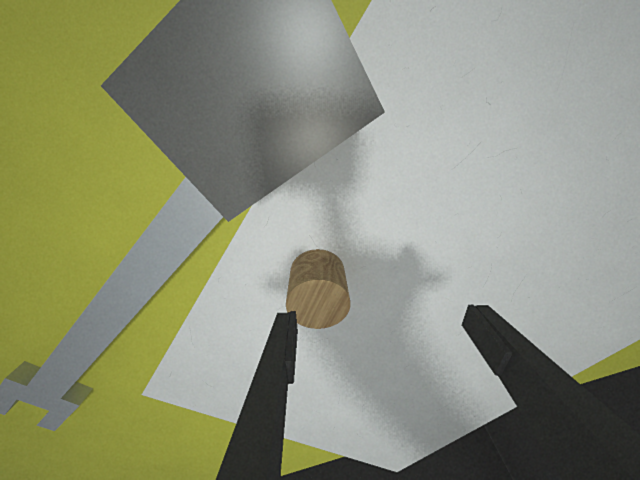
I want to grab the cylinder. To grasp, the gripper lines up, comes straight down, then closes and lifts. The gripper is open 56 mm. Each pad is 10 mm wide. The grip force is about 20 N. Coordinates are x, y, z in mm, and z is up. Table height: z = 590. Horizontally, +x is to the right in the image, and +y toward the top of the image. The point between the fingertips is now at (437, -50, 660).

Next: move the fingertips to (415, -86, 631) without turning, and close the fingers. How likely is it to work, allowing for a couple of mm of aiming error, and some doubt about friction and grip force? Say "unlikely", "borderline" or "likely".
unlikely

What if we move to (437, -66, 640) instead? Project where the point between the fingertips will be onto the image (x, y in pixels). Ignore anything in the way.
(365, 310)

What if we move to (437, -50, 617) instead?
(359, 251)

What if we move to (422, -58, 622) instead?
(329, 272)

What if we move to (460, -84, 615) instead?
(395, 301)
